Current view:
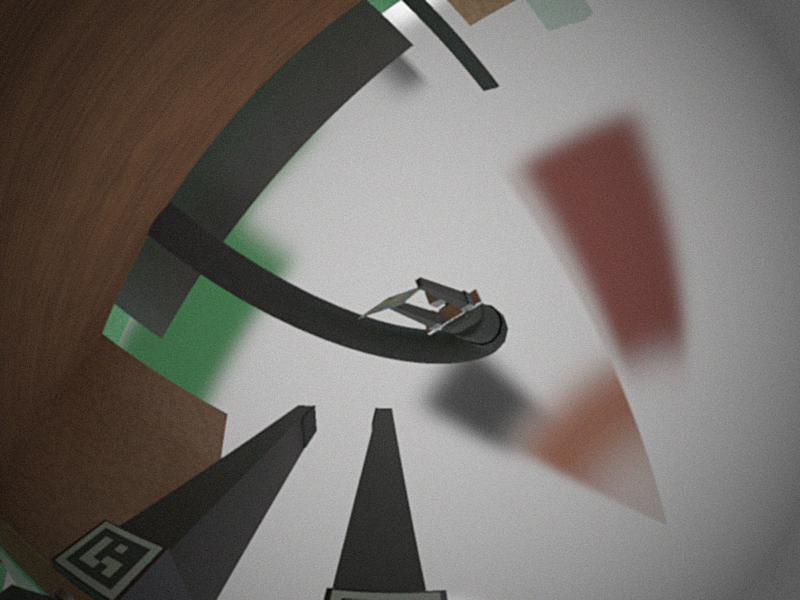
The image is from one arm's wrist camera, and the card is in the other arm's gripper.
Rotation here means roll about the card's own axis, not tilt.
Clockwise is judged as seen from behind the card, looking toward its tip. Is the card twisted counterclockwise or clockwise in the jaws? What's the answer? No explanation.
counterclockwise
